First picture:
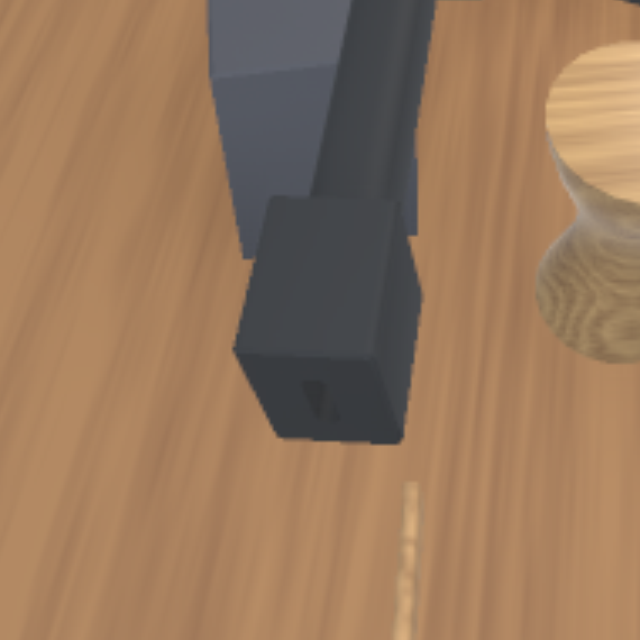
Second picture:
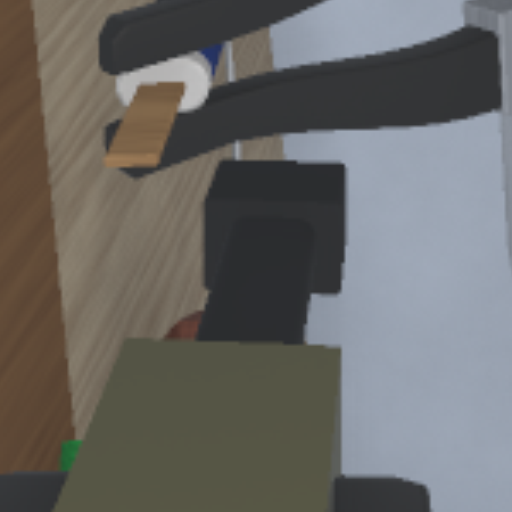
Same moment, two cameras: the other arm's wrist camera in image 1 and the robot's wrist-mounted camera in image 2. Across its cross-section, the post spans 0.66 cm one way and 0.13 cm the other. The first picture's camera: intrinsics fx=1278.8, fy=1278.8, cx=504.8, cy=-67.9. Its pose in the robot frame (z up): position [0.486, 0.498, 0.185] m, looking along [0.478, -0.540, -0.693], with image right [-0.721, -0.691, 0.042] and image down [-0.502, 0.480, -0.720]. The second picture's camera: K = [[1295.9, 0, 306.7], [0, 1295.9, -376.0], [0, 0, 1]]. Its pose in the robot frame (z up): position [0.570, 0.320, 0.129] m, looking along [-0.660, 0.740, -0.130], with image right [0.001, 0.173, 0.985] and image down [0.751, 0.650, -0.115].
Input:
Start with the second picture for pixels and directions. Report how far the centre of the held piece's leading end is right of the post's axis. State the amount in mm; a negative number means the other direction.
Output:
18.2

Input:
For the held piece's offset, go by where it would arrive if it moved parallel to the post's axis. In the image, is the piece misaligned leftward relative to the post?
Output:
No

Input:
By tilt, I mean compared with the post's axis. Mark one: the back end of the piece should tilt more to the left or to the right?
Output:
right

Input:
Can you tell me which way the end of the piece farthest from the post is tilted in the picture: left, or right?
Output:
Left

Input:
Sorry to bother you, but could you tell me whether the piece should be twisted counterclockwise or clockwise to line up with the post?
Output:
Counterclockwise

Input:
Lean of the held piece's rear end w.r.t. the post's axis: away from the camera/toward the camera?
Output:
toward

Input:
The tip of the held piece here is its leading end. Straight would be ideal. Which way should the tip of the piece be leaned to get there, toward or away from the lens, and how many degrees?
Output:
Toward the lens, 3°

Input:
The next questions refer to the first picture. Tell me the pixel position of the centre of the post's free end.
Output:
(414, 495)

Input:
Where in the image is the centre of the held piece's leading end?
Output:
(321, 401)

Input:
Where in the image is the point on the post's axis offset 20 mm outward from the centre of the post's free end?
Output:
(429, 264)

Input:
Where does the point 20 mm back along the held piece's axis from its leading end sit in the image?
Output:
(366, 157)

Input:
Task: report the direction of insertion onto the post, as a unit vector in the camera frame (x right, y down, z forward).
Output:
[-0.02, 0.75, -0.66]

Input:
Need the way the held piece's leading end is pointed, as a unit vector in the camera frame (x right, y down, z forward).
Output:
[-0.08, 0.73, -0.68]

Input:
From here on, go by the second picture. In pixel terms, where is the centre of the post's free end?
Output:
(131, 160)

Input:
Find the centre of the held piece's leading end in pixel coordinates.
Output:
(281, 202)

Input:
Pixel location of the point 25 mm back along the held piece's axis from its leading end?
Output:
(258, 306)

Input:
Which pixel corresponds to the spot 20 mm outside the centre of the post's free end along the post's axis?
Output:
(95, 245)

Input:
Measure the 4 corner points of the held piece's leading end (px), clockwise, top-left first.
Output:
(218, 158), (346, 161), (346, 246), (218, 242)

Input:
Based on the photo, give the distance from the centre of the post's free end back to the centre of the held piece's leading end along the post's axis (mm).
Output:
0.6 mm

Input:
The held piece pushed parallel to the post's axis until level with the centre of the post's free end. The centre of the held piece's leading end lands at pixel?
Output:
(282, 199)

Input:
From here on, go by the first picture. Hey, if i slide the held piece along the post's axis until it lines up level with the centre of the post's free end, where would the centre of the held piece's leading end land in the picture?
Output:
(320, 410)

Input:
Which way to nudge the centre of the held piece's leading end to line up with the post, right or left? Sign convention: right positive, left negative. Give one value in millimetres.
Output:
7.5
